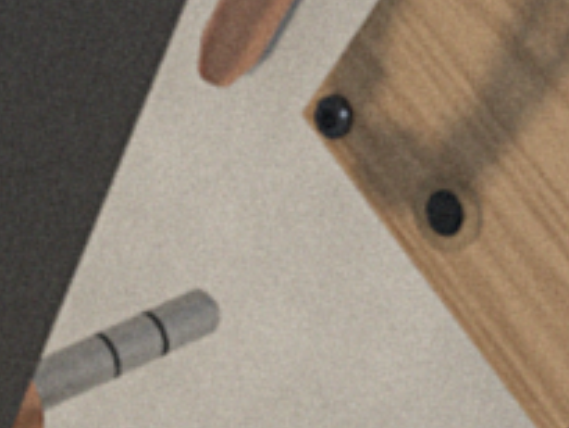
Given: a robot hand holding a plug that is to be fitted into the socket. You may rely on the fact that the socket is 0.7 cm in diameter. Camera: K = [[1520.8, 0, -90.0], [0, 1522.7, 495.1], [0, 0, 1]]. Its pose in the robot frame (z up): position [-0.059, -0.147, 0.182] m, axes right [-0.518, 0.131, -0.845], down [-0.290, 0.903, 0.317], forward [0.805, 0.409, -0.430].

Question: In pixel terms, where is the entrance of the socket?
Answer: (444, 213)

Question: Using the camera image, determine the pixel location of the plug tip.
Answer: (209, 308)

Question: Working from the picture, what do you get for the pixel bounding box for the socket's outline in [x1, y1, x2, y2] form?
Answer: [425, 188, 464, 237]

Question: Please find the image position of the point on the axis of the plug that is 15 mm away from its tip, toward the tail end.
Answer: (116, 351)

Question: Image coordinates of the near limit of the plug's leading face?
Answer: (218, 305)

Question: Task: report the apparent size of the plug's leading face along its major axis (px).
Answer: 34

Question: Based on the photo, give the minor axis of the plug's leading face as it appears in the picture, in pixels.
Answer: 18

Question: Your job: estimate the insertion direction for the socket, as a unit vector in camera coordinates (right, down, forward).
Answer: [0.85, -0.32, 0.43]

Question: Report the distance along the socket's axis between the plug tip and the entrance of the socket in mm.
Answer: 43 mm

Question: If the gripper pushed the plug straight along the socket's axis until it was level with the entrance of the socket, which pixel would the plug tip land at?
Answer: (437, 229)

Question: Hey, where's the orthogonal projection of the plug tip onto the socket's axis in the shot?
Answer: (215, 291)

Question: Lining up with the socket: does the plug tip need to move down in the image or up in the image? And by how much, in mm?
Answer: 2 mm up

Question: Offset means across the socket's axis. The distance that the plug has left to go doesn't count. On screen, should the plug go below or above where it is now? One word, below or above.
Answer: above

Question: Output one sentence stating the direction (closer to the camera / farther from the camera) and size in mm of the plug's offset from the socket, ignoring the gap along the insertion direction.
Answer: The plug is 2 mm farther from the camera.

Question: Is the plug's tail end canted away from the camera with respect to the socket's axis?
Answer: yes

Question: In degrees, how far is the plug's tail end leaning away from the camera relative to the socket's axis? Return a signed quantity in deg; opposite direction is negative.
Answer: 7

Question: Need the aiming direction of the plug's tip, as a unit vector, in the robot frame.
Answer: [-0.08, -0.13, -0.99]

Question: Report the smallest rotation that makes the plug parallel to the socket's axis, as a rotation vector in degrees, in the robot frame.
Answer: [7, -4, 0]

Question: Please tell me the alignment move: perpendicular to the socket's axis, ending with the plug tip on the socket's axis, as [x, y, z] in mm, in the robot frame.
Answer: [-1.4, -2.5, 0.0]
